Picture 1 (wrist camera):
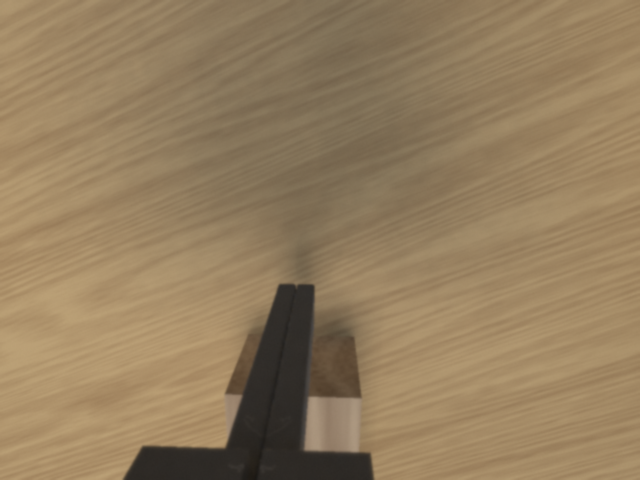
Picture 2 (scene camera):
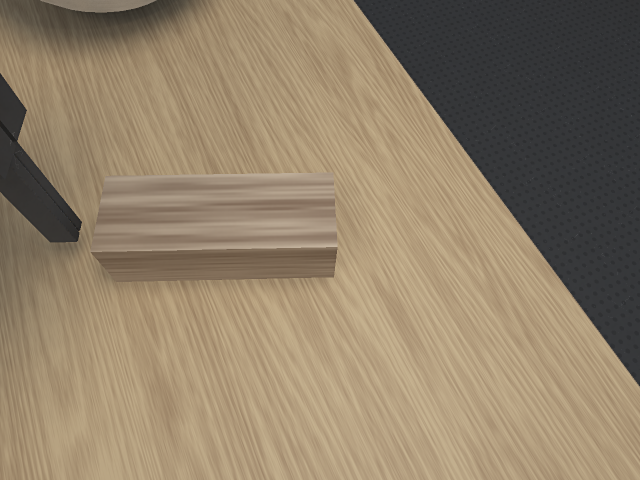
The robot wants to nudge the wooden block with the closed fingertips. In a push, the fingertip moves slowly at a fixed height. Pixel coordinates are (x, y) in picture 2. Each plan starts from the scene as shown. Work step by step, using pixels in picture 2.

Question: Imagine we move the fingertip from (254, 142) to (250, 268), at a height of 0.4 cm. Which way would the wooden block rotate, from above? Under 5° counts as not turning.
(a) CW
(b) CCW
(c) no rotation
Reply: Center of mass: (223, 228)
Looking along the push, its line passes 1.3 cm left of the center of mass.
Pushing on the left turns it clockwise.
Answer: a

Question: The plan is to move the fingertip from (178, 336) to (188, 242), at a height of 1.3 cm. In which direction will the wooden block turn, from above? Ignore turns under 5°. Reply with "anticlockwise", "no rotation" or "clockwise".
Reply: Center of mass: (223, 228)
Looking along the push, its line passes 1.9 cm left of the center of mass.
Pushing on the left turns it clockwise.
Answer: clockwise

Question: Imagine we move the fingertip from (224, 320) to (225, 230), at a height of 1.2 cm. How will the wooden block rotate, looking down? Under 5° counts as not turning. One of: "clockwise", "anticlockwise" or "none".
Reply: Center of mass: (223, 228)
The line of the push goes through the center of mass.
That leaves almost no lever to turn it.
Answer: none

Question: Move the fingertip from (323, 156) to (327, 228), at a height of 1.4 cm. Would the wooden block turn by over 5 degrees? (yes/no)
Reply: Center of mass: (223, 228)
Looking along the push, its line passes 5.5 cm left of the center of mass.
Pushing on the left turns it clockwise.
Answer: yes

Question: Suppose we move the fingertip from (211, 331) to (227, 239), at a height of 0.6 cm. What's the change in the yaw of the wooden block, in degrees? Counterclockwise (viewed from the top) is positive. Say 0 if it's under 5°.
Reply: Center of mass: (223, 228)
The line of the push goes through the center of mass.
That leaves almost no lever to turn it.
Answer: 0

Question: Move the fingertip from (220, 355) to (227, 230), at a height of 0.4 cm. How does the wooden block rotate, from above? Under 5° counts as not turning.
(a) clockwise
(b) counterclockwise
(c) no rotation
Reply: Center of mass: (223, 228)
The line of the push goes through the center of mass.
That leaves almost no lever to turn it.
Answer: c
